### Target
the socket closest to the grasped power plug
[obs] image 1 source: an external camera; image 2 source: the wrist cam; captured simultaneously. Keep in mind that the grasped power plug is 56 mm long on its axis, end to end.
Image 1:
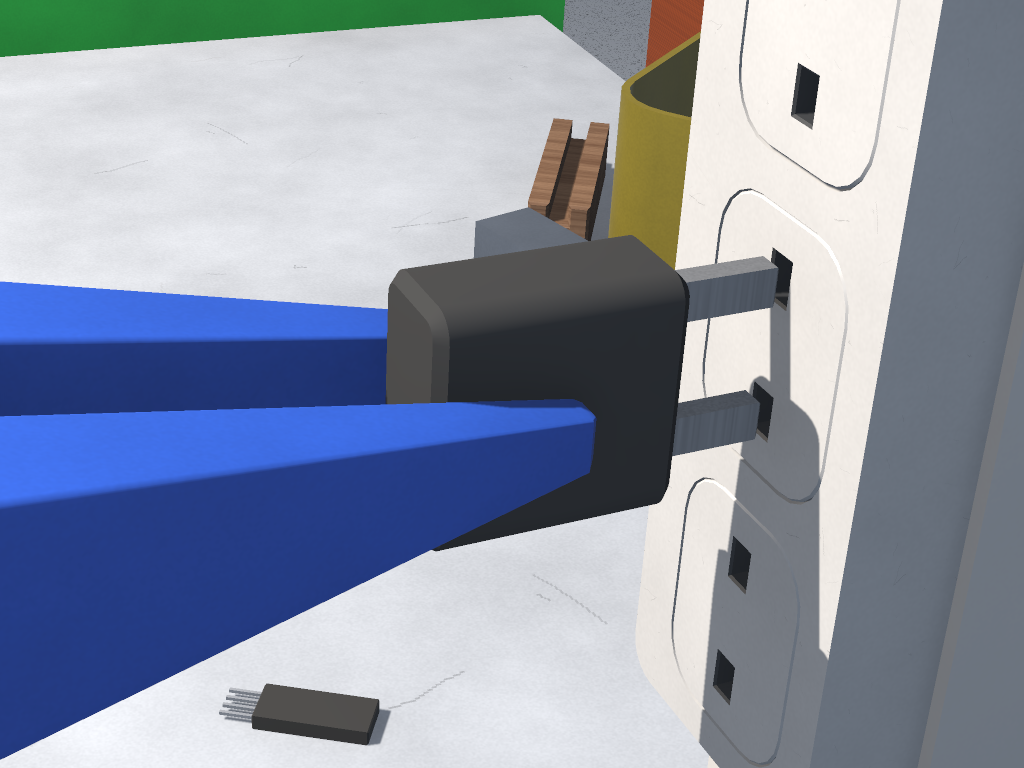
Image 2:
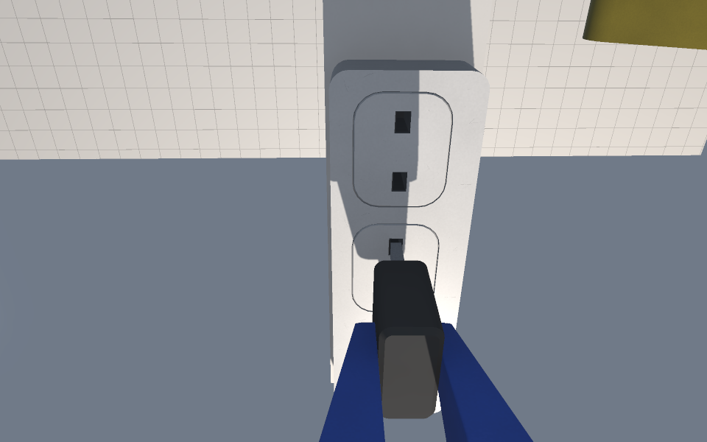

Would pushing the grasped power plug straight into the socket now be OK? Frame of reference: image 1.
Yes. It's lined up and straight, so push it straight in.
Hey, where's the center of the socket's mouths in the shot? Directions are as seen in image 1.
[769, 346]
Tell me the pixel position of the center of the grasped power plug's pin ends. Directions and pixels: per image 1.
[761, 348]
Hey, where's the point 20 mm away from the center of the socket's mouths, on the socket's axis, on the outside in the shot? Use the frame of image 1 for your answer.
[650, 368]
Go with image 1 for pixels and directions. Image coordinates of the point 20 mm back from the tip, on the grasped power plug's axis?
[641, 371]
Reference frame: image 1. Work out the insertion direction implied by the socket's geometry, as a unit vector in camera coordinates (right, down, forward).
[0.90, -0.16, 0.39]
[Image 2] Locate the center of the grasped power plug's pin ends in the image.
[394, 272]
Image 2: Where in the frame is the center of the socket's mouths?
[394, 270]
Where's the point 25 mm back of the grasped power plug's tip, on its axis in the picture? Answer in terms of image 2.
[399, 312]
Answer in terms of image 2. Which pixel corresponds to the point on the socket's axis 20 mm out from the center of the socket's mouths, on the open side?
[398, 301]
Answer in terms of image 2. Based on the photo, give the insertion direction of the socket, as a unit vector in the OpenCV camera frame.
[0.00, -0.47, 0.88]
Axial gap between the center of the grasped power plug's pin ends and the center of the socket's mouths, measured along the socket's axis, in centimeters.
0.15 cm
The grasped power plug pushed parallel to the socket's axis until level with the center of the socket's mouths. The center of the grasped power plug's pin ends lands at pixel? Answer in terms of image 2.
[393, 270]
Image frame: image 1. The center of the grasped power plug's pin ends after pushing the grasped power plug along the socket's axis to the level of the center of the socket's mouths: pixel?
[770, 347]
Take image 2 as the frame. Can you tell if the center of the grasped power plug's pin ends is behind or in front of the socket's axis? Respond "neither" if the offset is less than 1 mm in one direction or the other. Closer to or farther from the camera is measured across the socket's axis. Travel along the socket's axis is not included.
neither
